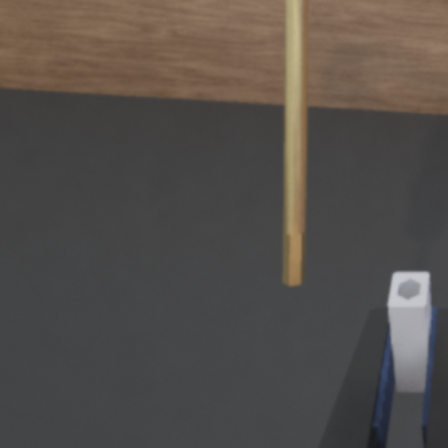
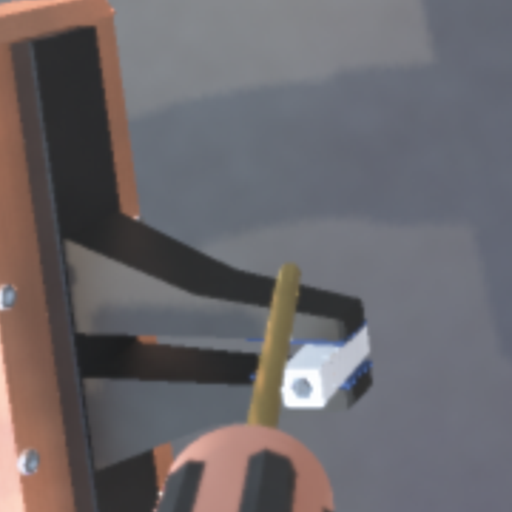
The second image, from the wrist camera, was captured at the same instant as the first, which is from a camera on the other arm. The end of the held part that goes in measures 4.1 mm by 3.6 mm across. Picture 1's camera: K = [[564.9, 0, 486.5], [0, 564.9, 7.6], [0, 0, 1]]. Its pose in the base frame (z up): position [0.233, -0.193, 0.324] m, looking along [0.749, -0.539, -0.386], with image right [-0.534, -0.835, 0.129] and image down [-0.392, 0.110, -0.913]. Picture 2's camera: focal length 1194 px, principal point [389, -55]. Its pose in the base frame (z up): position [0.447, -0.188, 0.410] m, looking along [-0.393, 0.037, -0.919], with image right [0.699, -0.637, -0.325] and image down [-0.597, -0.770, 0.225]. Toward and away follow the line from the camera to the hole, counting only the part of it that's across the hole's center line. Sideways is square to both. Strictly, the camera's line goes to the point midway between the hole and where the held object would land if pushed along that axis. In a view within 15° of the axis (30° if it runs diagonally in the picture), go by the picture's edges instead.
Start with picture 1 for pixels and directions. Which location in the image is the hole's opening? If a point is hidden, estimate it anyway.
[409, 289]

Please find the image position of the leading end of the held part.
[294, 282]

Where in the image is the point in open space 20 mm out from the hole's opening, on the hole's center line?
[403, 206]

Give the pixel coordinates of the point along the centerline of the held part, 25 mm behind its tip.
[295, 152]

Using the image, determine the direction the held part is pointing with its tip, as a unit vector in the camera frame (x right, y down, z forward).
[-0.02, 1.00, 0.03]

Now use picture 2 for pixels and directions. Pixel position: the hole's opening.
[301, 388]

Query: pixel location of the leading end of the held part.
[290, 272]

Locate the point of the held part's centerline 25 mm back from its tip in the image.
[280, 327]

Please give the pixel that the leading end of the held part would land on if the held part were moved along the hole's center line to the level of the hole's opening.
[291, 270]

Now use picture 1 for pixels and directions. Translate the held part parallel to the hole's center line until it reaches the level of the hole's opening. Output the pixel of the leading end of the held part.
[294, 285]

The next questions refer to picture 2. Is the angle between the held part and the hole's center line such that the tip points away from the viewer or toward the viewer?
Away

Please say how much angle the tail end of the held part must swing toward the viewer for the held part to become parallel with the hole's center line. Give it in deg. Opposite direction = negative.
-16

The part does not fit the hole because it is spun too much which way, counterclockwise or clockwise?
clockwise

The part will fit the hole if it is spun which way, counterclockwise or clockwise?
counterclockwise

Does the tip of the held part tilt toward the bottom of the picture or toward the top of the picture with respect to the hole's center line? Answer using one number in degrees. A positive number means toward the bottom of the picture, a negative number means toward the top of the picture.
-14
